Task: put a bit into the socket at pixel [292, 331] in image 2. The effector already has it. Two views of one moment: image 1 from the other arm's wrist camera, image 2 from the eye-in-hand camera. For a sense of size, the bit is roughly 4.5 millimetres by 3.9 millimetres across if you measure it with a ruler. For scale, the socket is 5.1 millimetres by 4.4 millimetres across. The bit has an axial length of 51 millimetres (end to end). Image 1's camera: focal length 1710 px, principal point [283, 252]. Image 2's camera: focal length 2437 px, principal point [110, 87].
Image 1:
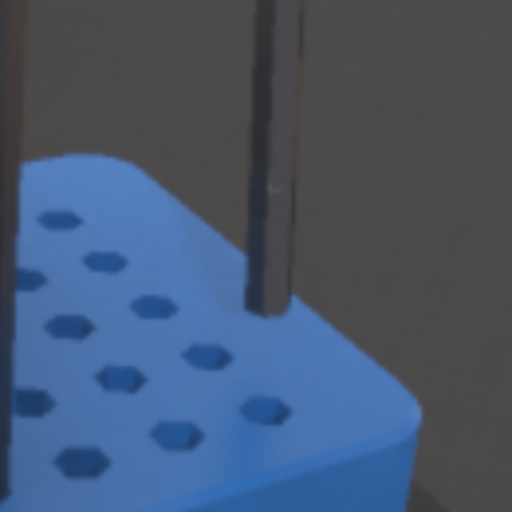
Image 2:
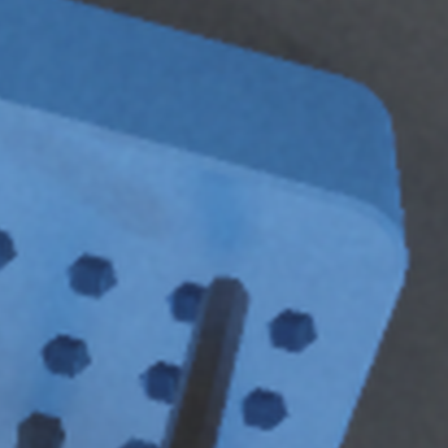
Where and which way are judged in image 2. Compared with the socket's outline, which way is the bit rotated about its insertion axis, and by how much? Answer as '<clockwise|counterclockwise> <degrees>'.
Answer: counterclockwise 15

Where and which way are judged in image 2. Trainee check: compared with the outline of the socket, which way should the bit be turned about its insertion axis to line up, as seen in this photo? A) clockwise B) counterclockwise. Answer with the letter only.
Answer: A

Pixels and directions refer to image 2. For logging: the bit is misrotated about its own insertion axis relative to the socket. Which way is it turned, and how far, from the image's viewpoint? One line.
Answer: counterclockwise 15 degrees

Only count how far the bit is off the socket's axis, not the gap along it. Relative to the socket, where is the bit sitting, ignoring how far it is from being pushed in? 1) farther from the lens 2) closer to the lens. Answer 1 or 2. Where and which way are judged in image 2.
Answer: 2

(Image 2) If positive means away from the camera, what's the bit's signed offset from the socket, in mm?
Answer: -6.8 mm

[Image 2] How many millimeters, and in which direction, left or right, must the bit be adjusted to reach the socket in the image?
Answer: 6.0 mm, right

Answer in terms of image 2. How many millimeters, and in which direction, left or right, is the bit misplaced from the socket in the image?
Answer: 6.0 mm, left

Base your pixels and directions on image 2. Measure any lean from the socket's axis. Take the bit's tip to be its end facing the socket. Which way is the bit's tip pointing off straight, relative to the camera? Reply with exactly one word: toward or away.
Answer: away

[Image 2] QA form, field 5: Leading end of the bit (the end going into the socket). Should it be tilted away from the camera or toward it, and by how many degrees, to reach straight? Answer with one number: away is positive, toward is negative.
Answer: -2°

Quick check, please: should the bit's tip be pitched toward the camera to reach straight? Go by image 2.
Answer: Yes

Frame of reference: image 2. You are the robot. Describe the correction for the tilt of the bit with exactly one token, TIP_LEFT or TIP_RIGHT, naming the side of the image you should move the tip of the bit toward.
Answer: TIP_LEFT

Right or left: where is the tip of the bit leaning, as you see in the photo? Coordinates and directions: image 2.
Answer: right

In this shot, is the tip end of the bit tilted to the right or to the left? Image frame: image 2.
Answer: It's tilted to the right.
